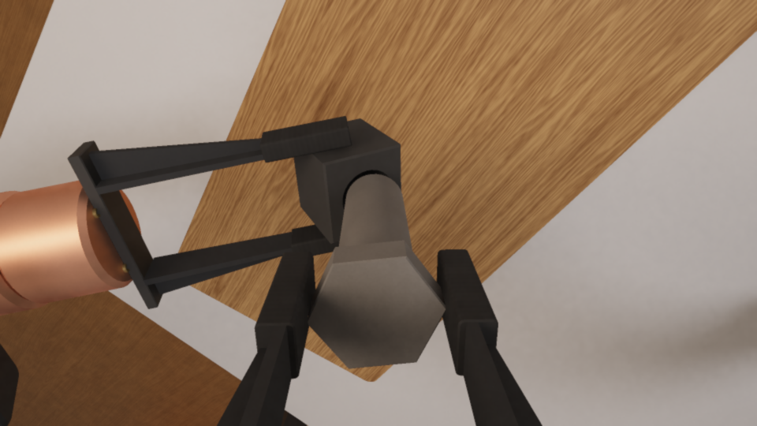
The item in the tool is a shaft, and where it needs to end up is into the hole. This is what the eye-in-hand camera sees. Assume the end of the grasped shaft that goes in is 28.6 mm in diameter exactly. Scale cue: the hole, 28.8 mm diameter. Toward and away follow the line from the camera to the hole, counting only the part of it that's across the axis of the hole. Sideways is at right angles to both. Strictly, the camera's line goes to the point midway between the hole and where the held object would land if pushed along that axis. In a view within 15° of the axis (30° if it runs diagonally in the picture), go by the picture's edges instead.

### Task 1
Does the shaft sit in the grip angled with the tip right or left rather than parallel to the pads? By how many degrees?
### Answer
0°
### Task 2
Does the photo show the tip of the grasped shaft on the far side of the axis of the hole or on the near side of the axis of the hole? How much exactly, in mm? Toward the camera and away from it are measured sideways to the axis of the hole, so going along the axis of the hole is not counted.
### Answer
0 mm
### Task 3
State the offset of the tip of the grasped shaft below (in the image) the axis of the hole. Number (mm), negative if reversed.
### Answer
0
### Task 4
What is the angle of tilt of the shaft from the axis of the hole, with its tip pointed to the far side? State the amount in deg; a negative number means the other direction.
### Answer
25
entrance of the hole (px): (368, 196)
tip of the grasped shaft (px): (374, 201)
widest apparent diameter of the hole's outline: 56 px
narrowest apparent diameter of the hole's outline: 45 px
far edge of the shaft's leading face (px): (392, 222)
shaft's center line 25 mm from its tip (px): (374, 220)
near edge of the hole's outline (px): (350, 180)
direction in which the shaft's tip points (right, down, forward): [-0.01, -0.36, 0.93]
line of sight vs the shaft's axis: 20°
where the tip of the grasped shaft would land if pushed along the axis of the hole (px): (368, 196)
